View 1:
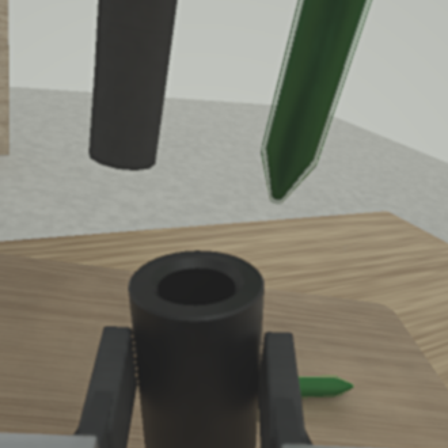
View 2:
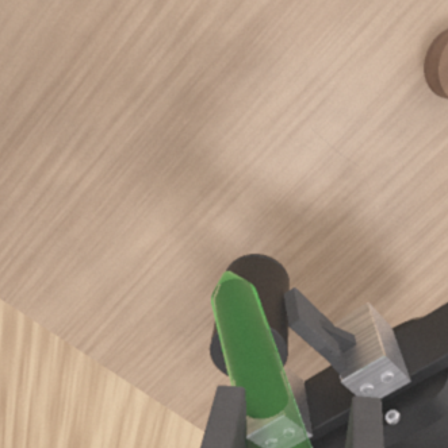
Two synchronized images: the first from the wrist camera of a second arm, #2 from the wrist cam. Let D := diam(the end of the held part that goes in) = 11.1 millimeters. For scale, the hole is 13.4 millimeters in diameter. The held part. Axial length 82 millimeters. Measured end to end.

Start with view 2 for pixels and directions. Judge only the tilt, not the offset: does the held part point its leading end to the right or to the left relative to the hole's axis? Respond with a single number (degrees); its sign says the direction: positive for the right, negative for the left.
-15.0

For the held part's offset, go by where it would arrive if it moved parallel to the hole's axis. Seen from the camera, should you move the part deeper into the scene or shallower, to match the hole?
Deeper

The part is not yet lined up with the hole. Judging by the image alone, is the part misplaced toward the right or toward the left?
Toward the left

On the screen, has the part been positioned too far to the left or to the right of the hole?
It has been positioned too far to the left.

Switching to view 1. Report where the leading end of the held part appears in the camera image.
[276, 200]

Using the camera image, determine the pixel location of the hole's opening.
[196, 280]

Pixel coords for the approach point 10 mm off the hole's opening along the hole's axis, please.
[194, 225]

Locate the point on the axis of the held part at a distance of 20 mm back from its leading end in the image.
[303, 105]

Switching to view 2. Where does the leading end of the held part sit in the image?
[227, 275]

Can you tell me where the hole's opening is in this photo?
[248, 353]

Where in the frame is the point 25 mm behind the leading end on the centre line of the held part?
[245, 337]

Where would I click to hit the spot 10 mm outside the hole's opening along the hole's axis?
[246, 376]

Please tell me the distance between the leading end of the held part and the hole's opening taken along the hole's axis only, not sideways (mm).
4.2

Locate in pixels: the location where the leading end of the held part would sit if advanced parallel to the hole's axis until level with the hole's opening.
[229, 267]

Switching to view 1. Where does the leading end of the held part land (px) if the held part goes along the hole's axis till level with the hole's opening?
[274, 219]

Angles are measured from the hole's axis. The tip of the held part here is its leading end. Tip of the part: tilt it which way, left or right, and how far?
10.4° to the right
